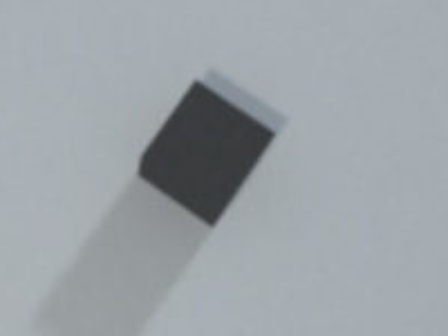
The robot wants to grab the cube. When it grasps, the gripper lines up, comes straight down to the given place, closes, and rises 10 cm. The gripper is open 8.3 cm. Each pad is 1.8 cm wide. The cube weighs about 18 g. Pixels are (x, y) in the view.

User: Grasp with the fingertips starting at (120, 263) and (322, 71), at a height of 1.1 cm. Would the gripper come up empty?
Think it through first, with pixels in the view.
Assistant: Way in: clear.
The fingers overlap it by 1.7 cm from their tips.
Width at the pads: 2.9 cm
Once gripped, the pads press on it head-on.
Weight: about 18 g
Center of mass: (204, 155), 0.7 cm horizontally from the middle of where it's gripped
The pads can hold that.
Answer: No
